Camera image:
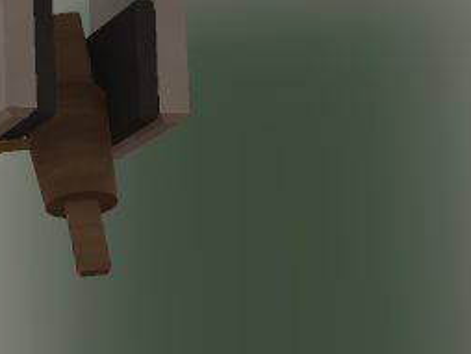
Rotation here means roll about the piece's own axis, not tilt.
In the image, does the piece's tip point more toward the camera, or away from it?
Toward
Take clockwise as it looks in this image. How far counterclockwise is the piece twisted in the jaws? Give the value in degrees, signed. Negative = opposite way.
15
